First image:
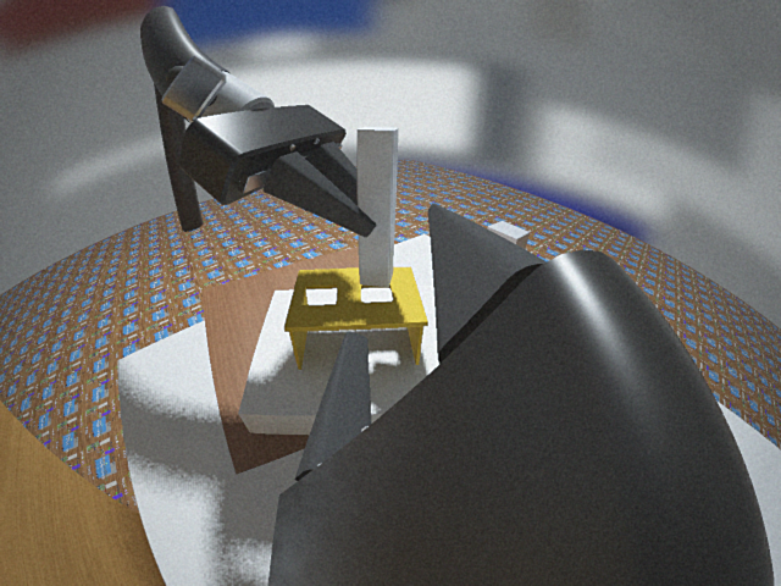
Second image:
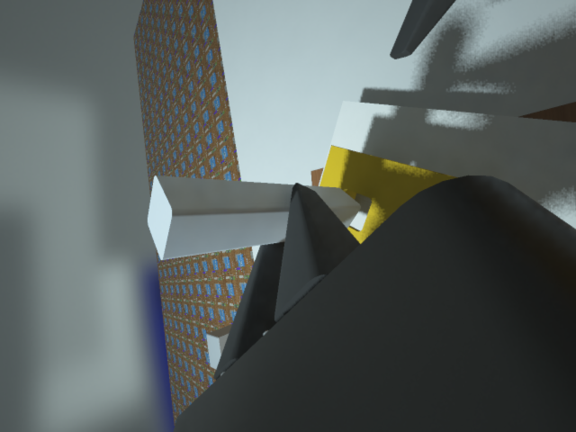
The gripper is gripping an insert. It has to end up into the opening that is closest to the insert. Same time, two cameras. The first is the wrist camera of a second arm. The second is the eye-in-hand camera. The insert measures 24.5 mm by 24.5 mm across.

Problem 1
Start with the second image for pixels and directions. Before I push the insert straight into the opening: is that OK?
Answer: Not yet. Turn the insert 15.1° counterclockwise, as seen from its tail end. Then slide it straight in.
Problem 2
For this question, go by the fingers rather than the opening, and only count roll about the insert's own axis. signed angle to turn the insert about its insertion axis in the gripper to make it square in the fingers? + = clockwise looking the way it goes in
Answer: +9.4°
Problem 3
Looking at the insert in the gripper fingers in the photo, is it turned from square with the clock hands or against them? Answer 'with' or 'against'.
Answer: against
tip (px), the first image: [376, 277]
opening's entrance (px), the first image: [376, 292]
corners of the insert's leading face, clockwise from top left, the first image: [365, 269], [393, 272], [388, 287], [358, 284]
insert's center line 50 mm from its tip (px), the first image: [377, 221]
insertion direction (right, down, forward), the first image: [-0.03, 0.82, 0.57]
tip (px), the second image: [340, 210]
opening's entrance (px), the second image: [351, 209]
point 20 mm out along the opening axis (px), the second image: [335, 210]
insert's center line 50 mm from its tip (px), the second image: [289, 212]
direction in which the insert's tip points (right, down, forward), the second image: [0.73, -0.04, 0.68]
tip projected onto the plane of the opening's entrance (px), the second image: [351, 209]
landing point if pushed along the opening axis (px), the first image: [376, 292]
